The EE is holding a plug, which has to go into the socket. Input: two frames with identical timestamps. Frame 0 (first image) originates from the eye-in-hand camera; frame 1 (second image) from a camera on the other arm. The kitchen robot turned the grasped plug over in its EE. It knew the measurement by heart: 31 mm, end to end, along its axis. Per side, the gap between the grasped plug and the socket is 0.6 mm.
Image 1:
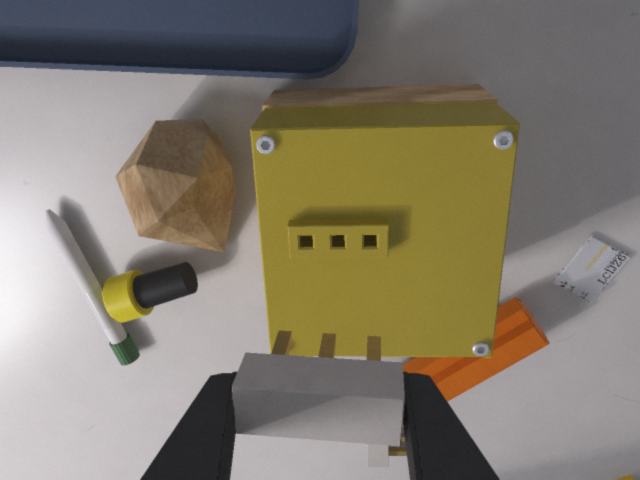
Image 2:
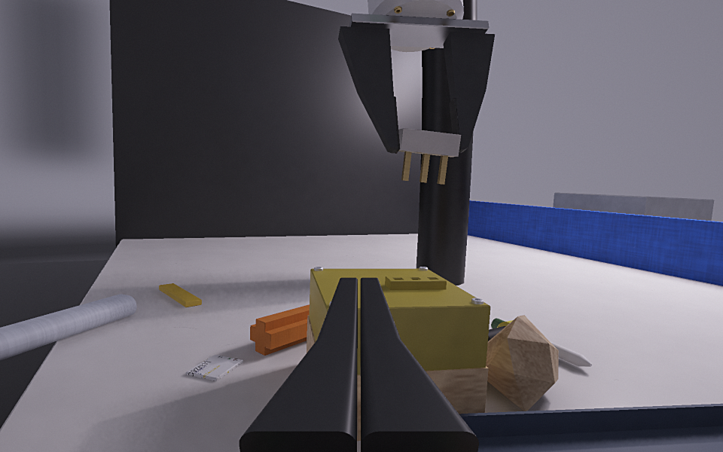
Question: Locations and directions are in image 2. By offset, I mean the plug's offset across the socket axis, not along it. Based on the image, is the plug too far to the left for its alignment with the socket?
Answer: No
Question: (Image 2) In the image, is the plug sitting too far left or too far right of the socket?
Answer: Right
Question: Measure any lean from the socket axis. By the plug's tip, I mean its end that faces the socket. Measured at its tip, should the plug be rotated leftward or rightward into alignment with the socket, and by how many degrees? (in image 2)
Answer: Rightward, 4°
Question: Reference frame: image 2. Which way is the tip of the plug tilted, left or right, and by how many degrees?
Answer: Left, 4 degrees
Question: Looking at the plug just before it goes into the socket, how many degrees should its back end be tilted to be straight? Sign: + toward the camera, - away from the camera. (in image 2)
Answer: -2°
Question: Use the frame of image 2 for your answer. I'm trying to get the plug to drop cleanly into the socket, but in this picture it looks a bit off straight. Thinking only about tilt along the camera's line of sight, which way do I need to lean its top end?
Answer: Away from the camera
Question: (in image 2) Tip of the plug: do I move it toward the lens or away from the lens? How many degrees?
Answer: Toward the lens, 2°
